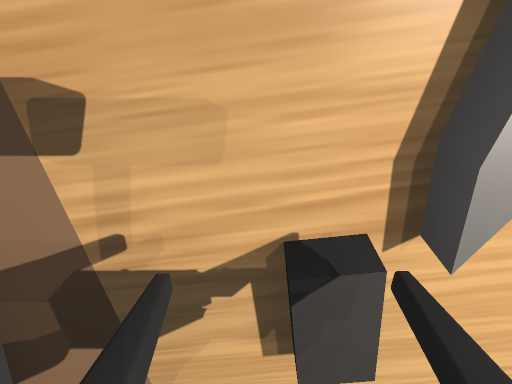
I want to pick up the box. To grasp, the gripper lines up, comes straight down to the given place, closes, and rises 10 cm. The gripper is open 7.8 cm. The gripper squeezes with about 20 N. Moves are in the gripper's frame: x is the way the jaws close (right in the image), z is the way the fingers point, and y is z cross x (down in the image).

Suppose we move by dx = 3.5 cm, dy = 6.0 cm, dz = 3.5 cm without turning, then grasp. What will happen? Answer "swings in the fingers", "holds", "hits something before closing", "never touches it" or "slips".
holds

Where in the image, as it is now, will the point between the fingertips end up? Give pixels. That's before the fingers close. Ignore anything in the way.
(336, 315)

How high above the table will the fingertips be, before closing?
1.0 cm

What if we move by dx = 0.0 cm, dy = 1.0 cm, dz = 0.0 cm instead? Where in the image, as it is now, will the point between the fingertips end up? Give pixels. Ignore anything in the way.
(281, 300)

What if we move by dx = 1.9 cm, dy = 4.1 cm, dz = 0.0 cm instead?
(323, 353)

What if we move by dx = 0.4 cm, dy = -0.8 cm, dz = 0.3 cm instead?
(293, 256)
